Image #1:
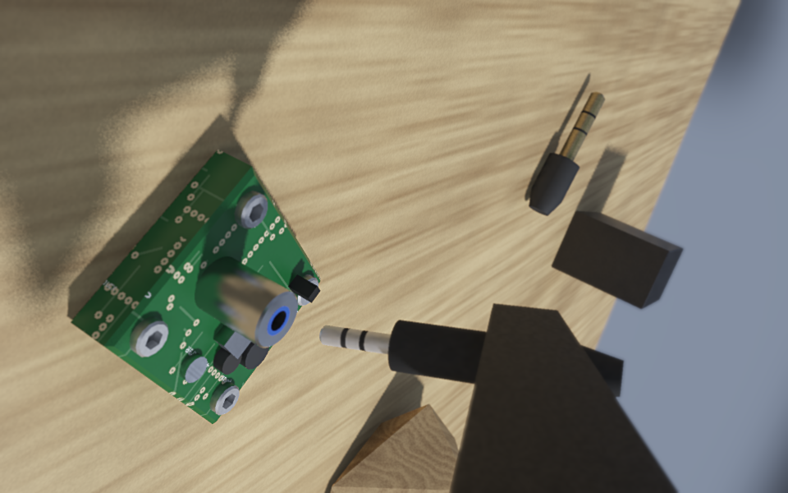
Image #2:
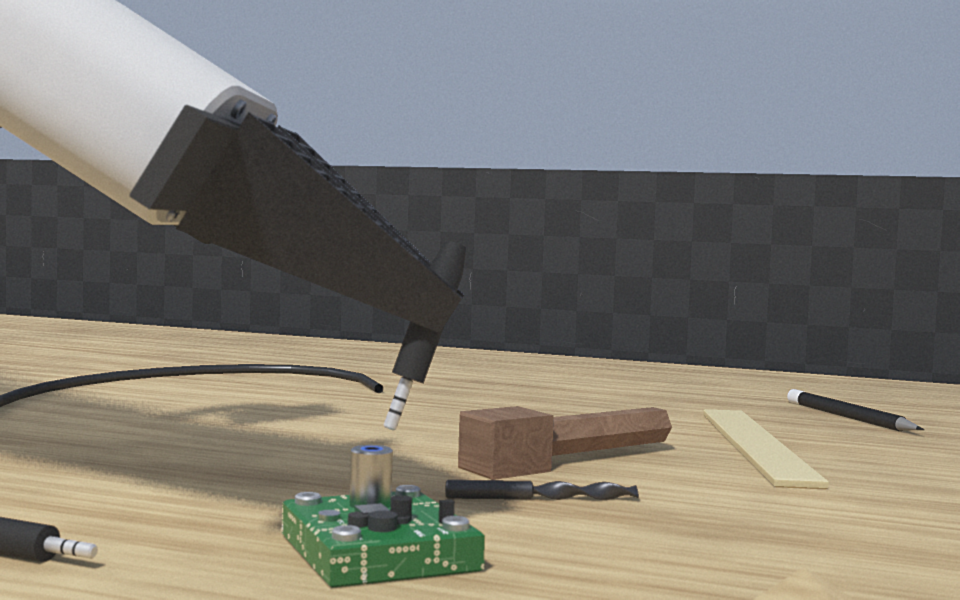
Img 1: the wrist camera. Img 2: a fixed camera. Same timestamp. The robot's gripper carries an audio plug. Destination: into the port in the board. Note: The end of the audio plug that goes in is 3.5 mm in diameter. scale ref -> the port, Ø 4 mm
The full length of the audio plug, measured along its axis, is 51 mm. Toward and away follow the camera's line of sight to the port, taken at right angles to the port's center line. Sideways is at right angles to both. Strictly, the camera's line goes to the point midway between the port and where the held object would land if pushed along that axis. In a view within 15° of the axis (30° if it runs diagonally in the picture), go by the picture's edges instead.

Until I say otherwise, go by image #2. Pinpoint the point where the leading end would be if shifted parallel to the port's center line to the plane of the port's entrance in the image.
(388, 452)
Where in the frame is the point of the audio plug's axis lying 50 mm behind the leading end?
(454, 249)
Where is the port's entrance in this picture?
(371, 448)
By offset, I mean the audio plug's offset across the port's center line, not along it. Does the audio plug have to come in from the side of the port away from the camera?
No
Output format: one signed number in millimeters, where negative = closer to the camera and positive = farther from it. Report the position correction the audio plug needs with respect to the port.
3.7
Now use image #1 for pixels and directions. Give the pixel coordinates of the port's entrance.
(278, 320)
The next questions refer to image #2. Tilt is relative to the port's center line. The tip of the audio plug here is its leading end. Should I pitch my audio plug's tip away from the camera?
Yes.
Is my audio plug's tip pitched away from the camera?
No.
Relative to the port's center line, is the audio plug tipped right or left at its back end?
right
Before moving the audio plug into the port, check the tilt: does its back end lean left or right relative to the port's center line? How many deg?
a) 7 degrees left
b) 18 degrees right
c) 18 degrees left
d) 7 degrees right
b
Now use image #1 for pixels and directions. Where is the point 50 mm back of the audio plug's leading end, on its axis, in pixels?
(612, 377)
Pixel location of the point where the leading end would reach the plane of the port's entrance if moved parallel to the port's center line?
(296, 319)
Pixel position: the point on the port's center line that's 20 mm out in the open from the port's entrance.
(369, 376)
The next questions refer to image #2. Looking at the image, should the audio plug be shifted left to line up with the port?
Yes
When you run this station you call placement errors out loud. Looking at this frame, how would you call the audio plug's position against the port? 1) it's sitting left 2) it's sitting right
2
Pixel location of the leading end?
(389, 429)
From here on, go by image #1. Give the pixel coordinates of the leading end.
(322, 334)
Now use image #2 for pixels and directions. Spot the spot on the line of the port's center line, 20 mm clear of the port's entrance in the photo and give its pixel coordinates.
(374, 373)
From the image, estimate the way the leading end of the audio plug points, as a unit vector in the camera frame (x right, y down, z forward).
[-0.33, 0.94, -0.11]
